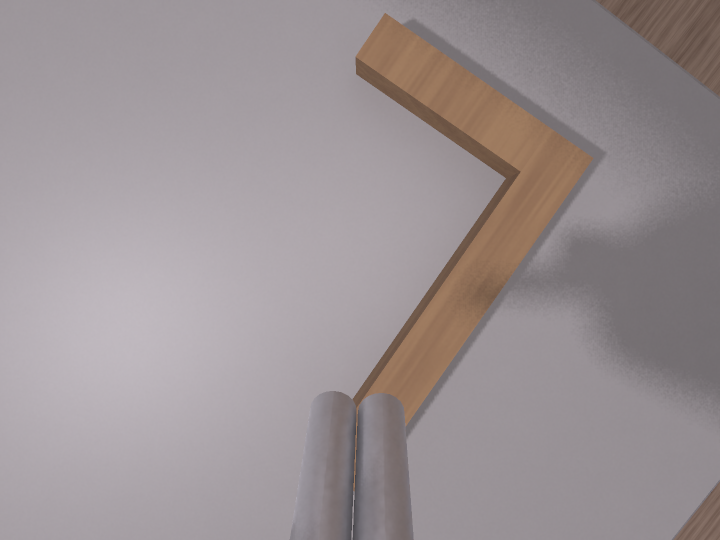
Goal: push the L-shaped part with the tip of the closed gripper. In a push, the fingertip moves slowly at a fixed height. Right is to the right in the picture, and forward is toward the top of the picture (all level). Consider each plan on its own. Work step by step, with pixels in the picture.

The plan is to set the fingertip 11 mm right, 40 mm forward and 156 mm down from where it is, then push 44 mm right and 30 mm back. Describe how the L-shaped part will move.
Center of mass: (448, 242)
Path: (388, 224) to (494, 297)
Looking along the push, its line passes 9 mm right of the center of mass.
Pushing on the right turns it counterclockwise.
Answer: It slides, and turns counterclockwise by about 10° (seen from above).

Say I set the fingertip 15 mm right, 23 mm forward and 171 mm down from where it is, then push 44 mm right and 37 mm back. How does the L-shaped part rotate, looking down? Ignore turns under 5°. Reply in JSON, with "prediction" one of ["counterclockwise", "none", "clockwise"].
Center of mass: (448, 242)
Path: (395, 264) to (495, 349)
Looking along the push, its line passes 22 mm right of the center of mass.
Pushing on the right turns it counterclockwise.
Answer: {"prediction": "counterclockwise"}

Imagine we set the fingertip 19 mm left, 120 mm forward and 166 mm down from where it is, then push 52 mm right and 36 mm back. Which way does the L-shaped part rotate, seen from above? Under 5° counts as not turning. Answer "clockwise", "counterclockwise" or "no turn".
Center of mass: (448, 242)
Path: (315, 36) to (437, 120)
Looking along the push, its line passes 39 mm left of the center of mass.
Pushing on the left turns it clockwise.
Answer: clockwise

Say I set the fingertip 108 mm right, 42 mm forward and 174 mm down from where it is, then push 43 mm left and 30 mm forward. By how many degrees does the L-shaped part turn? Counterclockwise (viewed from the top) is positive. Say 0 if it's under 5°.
Center of mass: (448, 242)
Path: (606, 222) to (507, 154)
Looking along the push, its line passes 47 mm right of the center of mass.
Pushing on the right turns it counterclockwise.
Answer: 18

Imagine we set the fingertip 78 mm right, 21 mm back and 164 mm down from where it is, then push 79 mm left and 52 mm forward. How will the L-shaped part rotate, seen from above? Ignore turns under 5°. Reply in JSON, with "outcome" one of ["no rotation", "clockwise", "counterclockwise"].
Center of mass: (448, 242)
Path: (541, 367) to (356, 247)
Looking along the push, its line passes 23 mm left of the center of mass.
Pushing on the left turns it clockwise.
Answer: {"outcome": "clockwise"}
